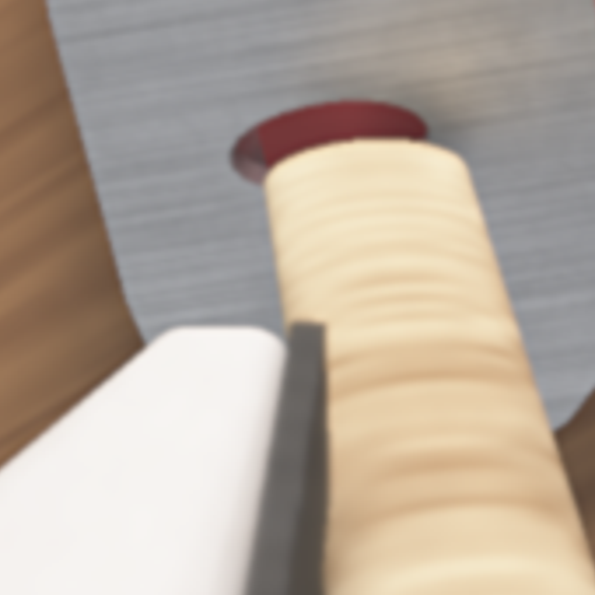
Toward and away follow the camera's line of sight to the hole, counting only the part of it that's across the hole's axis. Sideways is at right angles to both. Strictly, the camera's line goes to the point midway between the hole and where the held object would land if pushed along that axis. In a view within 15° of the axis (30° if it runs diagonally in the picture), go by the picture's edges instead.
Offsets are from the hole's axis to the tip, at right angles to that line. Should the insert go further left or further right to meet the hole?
left
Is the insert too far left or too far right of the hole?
right
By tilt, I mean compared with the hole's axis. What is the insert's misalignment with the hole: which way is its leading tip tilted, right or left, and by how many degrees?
Left, 15 degrees
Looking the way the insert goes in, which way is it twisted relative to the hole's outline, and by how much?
Clockwise, 12°
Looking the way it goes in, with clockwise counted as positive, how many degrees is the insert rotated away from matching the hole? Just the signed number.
+12
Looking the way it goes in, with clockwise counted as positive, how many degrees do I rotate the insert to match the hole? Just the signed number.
-12
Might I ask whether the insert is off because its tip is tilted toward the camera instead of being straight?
Yes
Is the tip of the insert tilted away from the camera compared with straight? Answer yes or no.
no
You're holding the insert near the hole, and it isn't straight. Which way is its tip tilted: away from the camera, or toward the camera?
toward
